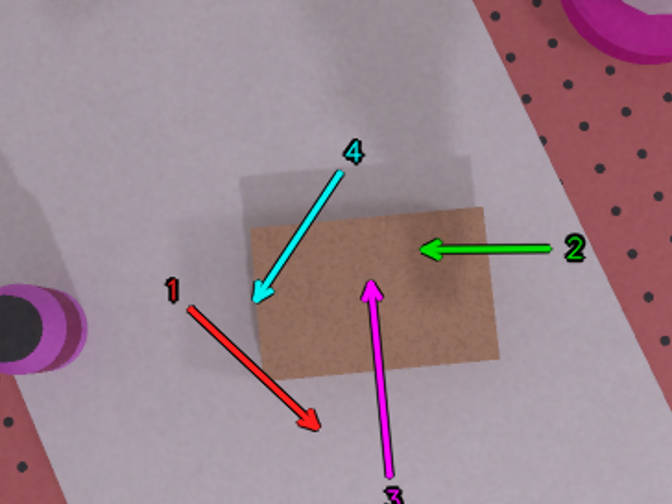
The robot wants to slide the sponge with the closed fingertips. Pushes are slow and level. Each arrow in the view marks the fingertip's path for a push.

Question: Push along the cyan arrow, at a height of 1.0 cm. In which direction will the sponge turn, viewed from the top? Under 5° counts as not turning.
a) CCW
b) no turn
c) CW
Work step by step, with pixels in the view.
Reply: The push goes from [339, 173] to [256, 299].
In the view, it goes mostly down.
The center of mass is at [372, 294].
The push's line passes left of the center of mass.
Pushing down, left of the center of mass, turns it counterclockwise.
Answer: a
